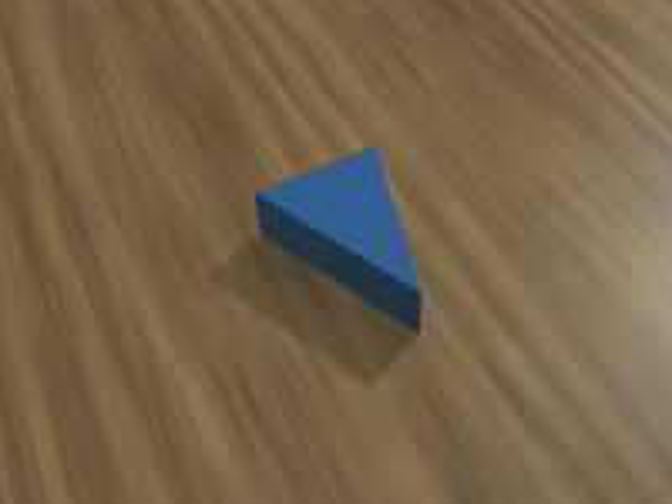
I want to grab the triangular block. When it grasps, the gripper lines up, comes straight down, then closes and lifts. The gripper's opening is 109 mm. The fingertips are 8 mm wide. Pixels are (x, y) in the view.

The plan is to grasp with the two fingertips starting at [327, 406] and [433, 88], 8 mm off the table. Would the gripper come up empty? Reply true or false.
false
